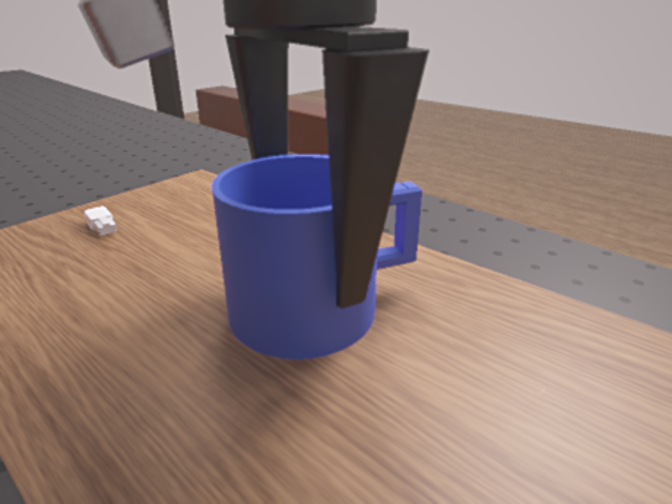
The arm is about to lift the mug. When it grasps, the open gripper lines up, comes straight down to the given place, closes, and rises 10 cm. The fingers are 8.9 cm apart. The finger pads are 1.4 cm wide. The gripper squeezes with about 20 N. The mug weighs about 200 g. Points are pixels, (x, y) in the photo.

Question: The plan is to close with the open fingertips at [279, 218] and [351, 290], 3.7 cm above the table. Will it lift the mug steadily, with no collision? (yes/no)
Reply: yes
